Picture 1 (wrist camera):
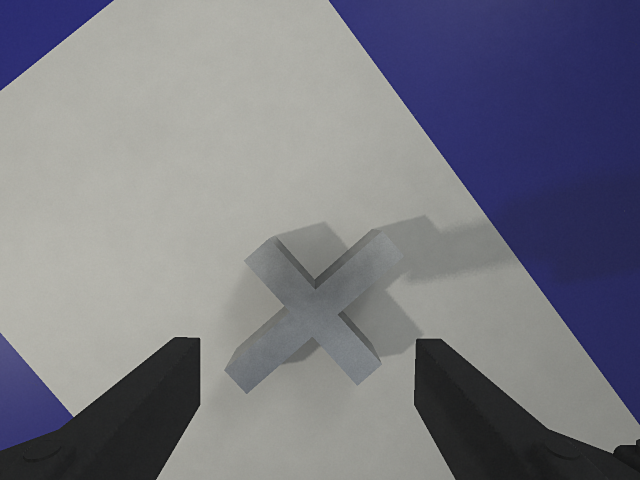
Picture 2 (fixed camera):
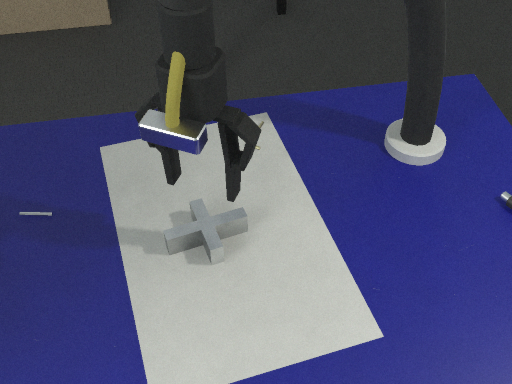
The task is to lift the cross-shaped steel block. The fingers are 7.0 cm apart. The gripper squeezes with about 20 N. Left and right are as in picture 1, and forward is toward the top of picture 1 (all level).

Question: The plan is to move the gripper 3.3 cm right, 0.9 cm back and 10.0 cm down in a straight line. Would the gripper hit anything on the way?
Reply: Yes.
